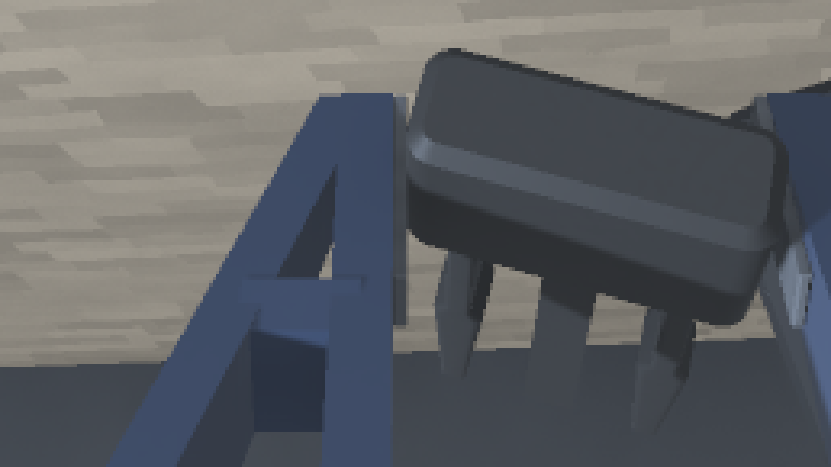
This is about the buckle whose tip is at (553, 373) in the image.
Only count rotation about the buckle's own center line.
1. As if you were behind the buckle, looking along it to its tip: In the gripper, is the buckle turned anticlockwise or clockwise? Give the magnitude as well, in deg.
Clockwise, 16 deg
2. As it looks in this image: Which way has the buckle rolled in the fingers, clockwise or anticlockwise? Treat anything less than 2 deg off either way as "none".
Clockwise
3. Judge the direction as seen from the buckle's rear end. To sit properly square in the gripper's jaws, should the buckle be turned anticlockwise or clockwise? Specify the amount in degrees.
Anticlockwise, 16 deg
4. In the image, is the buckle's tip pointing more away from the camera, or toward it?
Away
